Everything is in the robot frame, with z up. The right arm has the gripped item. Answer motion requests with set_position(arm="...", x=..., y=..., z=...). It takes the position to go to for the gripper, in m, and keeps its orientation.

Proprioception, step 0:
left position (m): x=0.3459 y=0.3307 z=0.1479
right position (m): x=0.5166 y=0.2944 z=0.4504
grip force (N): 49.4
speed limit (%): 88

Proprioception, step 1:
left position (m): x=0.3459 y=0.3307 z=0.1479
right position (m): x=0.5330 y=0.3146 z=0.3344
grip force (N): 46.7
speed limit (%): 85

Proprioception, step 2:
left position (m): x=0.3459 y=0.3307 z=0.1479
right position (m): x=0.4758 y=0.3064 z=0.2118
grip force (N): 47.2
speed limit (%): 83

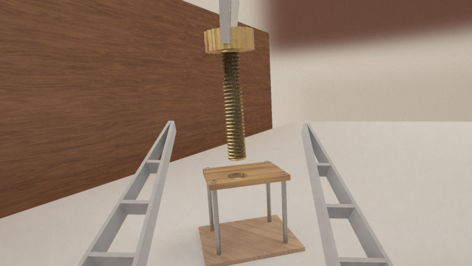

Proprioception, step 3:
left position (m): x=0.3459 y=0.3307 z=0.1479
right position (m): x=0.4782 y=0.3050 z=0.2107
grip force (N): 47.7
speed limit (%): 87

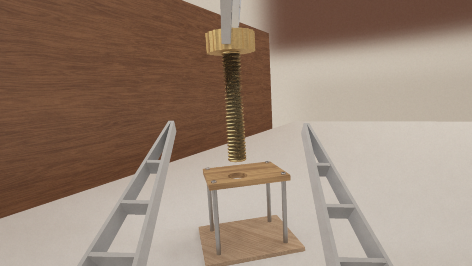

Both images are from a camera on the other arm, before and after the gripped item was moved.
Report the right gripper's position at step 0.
x=0.5166 y=0.2944 z=0.4504
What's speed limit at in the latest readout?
87%
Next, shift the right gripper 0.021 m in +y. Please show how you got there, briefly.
Now at x=0.4782 y=0.3050 z=0.2107
Move by x=0.0000 y=0.0210 z=0.0000
x: 0.4782 + 0.0000 = 0.4782
y: 0.3050 + 0.0210 = 0.3260
z: 0.2107 + 0.0000 = 0.2107
Answer: set_position(arm="right", x=0.4782, y=0.3260, z=0.2107)
